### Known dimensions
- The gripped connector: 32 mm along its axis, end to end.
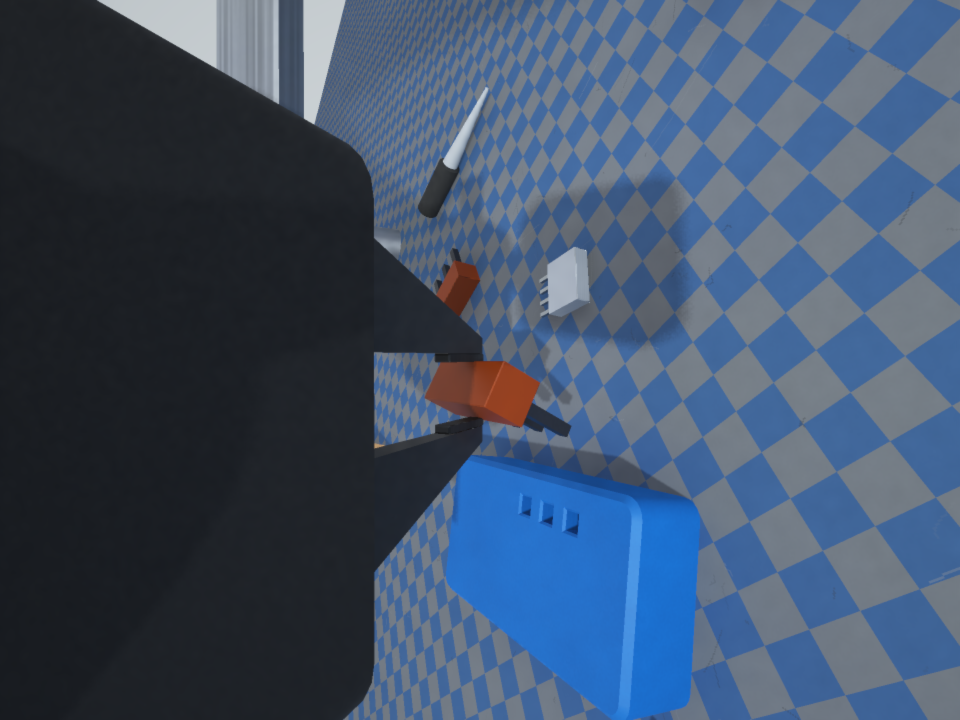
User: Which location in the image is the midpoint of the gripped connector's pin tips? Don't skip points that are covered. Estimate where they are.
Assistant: (540,426)

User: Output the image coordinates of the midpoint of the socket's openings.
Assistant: (546,513)

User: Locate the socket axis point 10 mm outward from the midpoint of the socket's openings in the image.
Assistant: (518,513)

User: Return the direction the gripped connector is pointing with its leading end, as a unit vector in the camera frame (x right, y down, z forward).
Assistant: [0.77, 0.46, 0.44]

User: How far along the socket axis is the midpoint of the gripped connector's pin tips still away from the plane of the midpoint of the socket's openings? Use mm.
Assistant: 5 mm

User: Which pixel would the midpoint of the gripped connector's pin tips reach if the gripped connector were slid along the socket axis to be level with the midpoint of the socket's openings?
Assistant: (552,427)

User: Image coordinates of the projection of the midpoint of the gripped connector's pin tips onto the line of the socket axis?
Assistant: (533,513)

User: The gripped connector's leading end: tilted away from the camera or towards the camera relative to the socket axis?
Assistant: Away

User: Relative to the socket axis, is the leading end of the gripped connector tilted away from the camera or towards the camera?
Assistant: Away

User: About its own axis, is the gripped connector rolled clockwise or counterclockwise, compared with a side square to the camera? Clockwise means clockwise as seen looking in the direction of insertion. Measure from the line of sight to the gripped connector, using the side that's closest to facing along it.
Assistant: Counterclockwise

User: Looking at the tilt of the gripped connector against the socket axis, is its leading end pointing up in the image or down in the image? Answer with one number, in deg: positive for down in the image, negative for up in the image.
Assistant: 19

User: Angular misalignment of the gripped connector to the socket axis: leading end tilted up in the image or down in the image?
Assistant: Down
